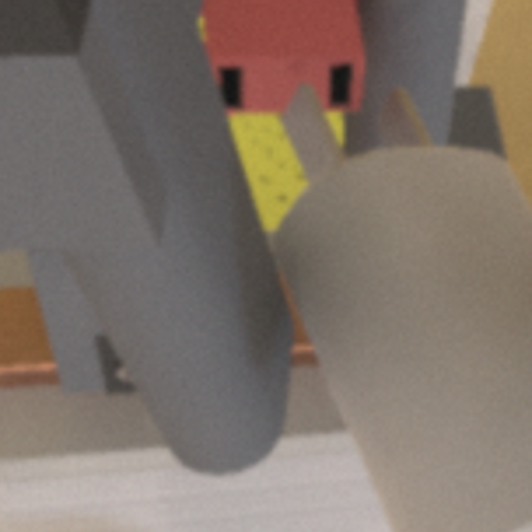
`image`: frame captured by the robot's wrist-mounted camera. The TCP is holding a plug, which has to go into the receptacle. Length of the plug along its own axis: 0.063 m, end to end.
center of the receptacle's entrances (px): (286, 87)
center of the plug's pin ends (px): (342, 101)
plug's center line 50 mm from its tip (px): (514, 461)
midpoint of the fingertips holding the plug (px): (465, 380)
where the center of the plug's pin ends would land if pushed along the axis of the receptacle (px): (340, 88)
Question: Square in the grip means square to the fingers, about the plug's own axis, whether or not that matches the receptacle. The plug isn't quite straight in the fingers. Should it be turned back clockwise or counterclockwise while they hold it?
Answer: It should be turned back counterclockwise, 33 degrees.
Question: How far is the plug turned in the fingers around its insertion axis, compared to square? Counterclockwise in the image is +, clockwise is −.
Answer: -33°
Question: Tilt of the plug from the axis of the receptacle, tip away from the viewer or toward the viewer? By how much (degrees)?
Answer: toward, 3°
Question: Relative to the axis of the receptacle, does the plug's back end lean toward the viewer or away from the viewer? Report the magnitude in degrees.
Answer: away, 3°
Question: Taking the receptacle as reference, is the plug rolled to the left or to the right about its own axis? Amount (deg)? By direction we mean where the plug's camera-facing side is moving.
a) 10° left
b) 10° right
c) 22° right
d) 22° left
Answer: c
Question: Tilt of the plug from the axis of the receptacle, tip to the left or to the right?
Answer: left
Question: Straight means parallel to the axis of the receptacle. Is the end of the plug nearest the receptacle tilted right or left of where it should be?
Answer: left
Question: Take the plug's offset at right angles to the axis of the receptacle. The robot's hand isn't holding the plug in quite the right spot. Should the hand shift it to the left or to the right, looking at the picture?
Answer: It should shift it to the left.
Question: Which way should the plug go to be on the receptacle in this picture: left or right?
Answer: left
